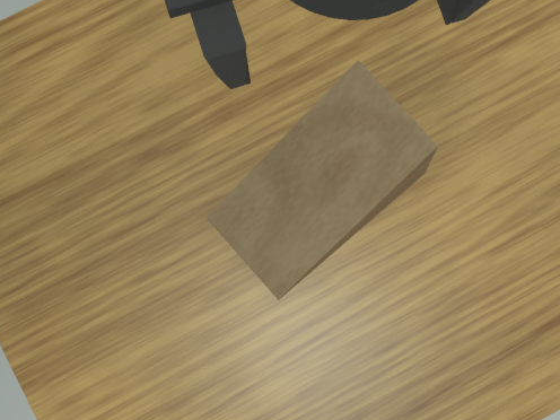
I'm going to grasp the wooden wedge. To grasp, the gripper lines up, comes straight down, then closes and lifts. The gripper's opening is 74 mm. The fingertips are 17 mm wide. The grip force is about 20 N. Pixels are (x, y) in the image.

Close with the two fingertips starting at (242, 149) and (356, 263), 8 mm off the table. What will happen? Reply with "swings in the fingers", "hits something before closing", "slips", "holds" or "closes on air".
holds
